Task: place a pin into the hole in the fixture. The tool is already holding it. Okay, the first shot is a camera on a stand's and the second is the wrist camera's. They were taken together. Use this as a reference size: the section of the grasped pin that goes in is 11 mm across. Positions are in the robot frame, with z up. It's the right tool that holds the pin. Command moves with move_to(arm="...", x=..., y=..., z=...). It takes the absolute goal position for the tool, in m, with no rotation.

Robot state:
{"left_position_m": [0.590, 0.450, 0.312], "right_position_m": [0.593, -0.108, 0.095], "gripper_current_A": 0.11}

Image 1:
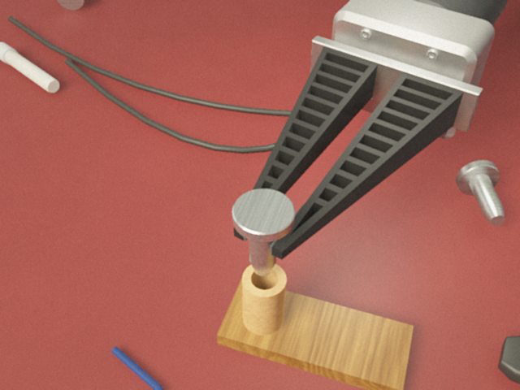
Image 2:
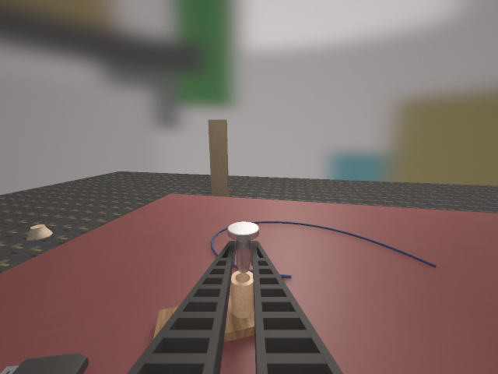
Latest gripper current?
0.11 A

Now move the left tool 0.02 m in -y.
move_to(arm="left", x=0.590, y=0.430, z=0.312)

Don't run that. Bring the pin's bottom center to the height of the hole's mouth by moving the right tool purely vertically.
move_to(arm="right", x=0.593, y=-0.108, z=0.089)
